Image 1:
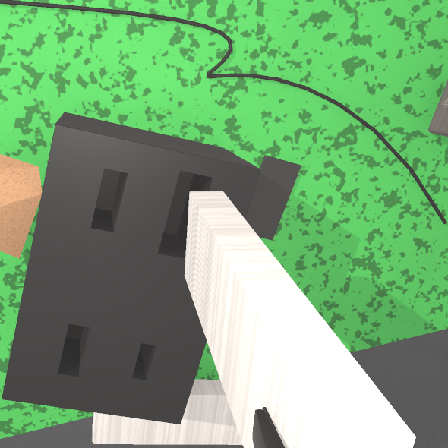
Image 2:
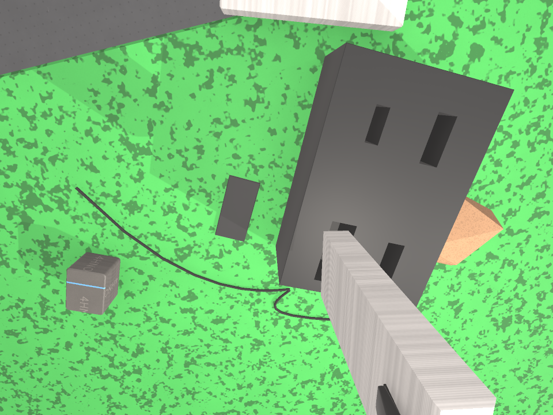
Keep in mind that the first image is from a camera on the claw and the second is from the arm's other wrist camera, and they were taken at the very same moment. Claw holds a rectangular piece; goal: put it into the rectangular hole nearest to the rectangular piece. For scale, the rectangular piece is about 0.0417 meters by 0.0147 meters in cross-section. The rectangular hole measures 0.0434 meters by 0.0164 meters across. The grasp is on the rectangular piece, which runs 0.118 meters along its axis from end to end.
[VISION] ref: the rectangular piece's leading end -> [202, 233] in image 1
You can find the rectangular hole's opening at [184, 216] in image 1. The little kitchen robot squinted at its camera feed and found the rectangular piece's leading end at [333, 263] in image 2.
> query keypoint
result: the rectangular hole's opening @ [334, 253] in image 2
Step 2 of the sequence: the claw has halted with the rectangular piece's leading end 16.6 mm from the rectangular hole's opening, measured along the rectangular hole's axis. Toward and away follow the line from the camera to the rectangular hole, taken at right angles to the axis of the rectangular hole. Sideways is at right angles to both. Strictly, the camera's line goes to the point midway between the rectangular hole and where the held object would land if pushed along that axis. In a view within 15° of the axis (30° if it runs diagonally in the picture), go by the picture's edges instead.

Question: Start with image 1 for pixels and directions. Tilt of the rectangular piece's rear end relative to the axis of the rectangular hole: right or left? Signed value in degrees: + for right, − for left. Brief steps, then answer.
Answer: Leading end at [202, 233]
50 mm back along its center line: [236, 300]
If it were straight, that would be at [240, 289]
The difference has a component of 3.1 px left
At about 2.92 px/mm, that's 3.1 / 2.92 = 1.1 mm
Its rear end leans asin(1.1 / 50) = 1° that way, so its leading end points right
Answer: -1
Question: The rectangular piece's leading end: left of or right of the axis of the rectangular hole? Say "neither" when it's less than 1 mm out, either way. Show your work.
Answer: Leading end at [202, 233], rectangular hole at [184, 216]
Gap along the axis ≈ 16.6 mm
Pushed straight in, it lands at [193, 220]
Its miss has a component of 9.1 px right
Scale that way ≈ 2.01 px/mm
Offset = 9.1 / 2.01 = 4.5 mm
Answer: right
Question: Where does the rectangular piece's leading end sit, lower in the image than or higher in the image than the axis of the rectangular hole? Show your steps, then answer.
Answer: Leading end at [202, 233], rectangular hole at [184, 216]
Gap along the axis ≈ 16.6 mm
Pushed straight in, it lands at [193, 220]
Its miss has a component of 4.8 px down in the image
Scale that way ≈ 1.93 px/mm
Offset = 4.8 / 1.93 = 2.5 mm
Answer: lower
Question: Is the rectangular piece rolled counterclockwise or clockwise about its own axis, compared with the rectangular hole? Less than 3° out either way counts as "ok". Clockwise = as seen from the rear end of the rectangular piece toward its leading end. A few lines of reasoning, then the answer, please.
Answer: Across its leading end, its midline runs from [188, 233] to [215, 233]
Matched to the rectangular hole, that would run from [189, 230] to [215, 236]
So it's rolled about 13° counterclockwise
Answer: counterclockwise
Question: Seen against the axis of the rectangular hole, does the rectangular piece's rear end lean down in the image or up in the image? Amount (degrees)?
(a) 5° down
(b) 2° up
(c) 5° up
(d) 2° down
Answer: a
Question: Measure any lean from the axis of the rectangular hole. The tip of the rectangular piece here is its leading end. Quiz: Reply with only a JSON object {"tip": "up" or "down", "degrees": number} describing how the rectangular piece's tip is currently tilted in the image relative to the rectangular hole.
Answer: {"tip": "up", "degrees": 5}
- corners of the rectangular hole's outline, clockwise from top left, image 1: [180, 170], [212, 177], [189, 259], [157, 253]
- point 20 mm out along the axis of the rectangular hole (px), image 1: [194, 231]
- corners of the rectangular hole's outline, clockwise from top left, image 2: [332, 221], [357, 226], [337, 283], [313, 279]
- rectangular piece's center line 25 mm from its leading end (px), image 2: [345, 283]
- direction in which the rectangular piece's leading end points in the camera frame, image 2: [-0.06, -0.25, 0.97]
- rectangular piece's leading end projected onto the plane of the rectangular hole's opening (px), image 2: [328, 250]
